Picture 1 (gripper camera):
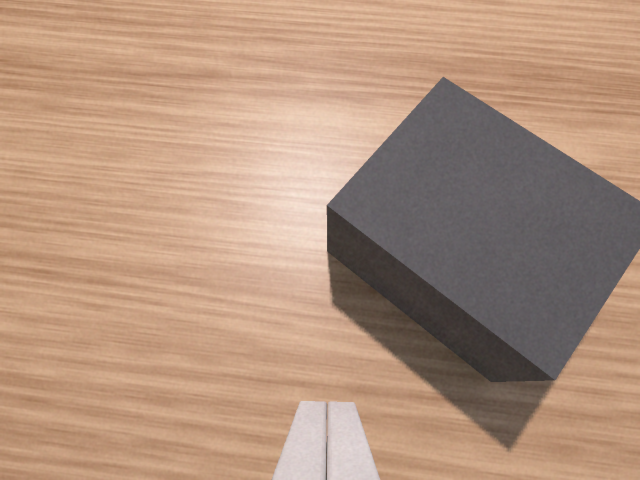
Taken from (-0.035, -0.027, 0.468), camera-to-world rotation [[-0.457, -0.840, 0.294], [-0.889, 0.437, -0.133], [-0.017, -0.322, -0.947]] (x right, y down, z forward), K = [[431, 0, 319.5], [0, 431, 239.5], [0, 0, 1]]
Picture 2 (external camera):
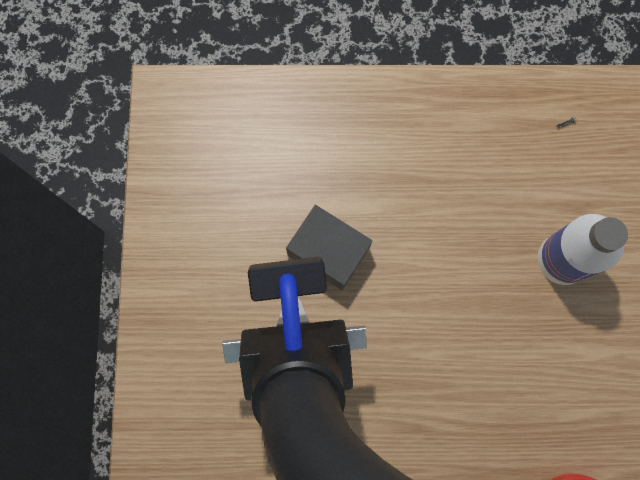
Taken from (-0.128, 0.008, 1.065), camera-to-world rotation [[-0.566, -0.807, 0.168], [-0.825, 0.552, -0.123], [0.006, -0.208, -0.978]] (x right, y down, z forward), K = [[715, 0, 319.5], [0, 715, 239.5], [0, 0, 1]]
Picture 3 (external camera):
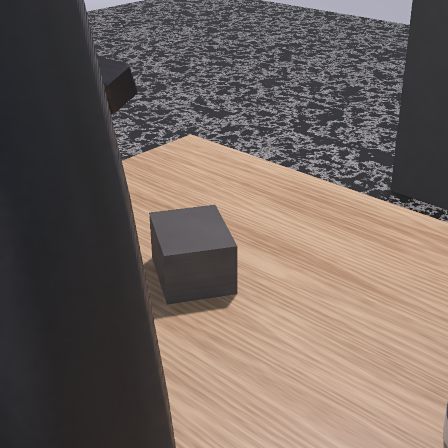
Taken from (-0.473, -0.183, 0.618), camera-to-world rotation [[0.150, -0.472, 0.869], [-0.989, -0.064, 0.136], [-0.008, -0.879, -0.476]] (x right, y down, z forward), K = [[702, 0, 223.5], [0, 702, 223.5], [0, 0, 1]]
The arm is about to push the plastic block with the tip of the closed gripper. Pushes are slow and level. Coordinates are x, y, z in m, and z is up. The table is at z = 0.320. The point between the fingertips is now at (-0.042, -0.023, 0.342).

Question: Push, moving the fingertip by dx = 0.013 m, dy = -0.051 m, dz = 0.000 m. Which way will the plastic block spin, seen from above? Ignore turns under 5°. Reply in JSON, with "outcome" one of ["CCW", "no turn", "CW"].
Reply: {"outcome": "CCW"}

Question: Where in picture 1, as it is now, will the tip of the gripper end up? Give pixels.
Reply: (459, 290)

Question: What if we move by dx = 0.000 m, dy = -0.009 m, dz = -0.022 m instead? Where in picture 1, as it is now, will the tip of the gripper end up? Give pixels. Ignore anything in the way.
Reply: (353, 398)

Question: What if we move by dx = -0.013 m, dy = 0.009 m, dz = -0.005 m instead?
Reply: (319, 477)
